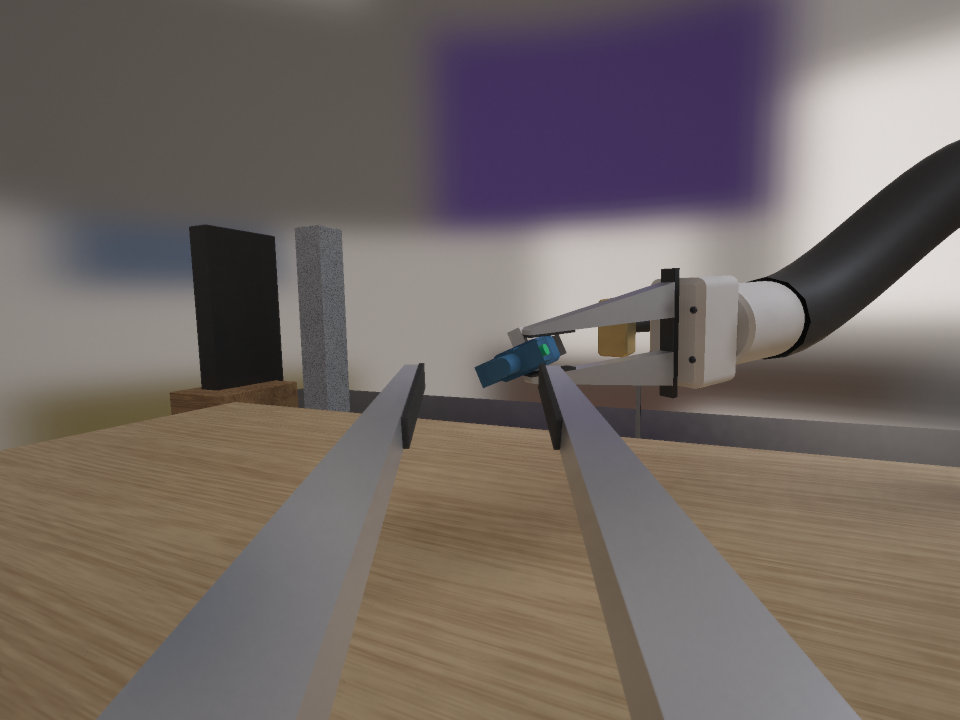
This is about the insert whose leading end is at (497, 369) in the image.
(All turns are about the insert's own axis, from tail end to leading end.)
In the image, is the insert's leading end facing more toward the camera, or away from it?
Toward

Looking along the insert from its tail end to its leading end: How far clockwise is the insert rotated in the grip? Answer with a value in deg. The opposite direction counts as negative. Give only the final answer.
23
